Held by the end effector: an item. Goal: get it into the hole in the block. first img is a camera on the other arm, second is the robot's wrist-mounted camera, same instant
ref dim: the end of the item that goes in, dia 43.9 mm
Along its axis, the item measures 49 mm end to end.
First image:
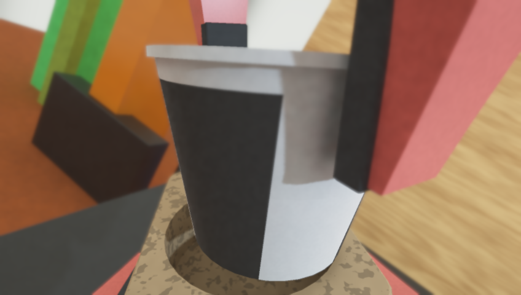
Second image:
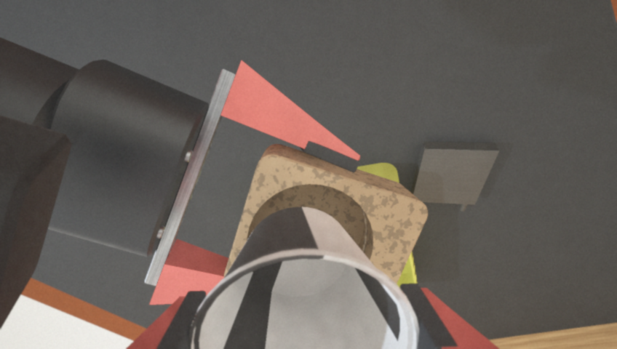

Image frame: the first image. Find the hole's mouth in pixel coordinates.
(251, 225)
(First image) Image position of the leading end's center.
(267, 224)
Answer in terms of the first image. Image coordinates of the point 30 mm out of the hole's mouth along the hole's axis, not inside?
(251, 138)
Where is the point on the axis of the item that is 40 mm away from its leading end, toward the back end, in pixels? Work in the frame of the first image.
(278, 93)
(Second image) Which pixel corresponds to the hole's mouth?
(310, 244)
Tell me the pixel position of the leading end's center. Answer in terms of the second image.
(298, 254)
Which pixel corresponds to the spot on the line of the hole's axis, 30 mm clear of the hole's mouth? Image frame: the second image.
(314, 286)
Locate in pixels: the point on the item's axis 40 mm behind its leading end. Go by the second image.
(303, 328)
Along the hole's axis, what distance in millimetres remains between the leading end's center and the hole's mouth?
2.7 mm
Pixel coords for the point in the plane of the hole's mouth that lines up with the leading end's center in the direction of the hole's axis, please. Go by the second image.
(298, 251)
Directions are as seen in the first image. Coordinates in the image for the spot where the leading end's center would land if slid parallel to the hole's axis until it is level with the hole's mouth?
(266, 232)
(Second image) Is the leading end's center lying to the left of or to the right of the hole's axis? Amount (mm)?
Left, 5.2 mm
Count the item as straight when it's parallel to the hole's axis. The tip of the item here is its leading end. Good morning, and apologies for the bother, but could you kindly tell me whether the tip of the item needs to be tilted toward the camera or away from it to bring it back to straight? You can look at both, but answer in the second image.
Away
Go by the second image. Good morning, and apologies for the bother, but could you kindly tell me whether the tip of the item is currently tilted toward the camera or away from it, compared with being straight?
Toward
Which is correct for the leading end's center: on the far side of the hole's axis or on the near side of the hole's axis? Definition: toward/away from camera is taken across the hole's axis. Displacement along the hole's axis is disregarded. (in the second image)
Far side
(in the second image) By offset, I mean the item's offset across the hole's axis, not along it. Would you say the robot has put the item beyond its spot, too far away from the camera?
Yes
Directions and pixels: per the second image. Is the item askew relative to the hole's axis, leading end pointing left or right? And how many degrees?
Left, 2°
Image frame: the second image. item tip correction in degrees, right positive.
2
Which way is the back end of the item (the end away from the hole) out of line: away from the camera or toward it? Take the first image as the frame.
Away from the camera
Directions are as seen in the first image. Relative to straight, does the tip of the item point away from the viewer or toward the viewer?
toward
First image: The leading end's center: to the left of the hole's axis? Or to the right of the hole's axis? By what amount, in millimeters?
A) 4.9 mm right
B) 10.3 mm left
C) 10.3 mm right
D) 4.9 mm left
A
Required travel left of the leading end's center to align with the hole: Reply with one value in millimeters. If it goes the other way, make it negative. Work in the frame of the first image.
4.9
